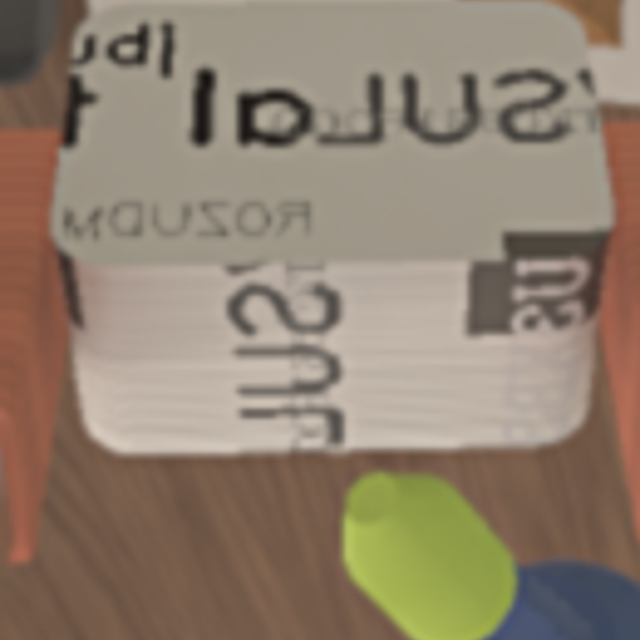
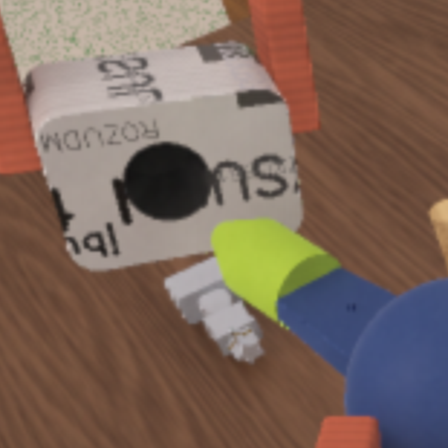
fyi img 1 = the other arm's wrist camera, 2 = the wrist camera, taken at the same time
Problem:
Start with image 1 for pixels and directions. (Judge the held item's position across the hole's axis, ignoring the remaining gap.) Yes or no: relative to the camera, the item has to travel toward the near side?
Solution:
No

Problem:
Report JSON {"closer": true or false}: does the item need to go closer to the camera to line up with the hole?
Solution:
{"closer": false}

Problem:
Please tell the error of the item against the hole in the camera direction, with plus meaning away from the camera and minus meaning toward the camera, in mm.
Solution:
-2.1 mm

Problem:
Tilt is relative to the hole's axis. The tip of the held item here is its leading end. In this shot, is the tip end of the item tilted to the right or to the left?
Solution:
It's tilted to the left.

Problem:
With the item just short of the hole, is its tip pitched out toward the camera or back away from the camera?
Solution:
Out toward the camera

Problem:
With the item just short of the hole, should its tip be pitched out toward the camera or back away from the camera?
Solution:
Back away from the camera

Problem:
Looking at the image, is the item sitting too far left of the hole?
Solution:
No

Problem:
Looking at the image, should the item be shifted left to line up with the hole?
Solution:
Yes
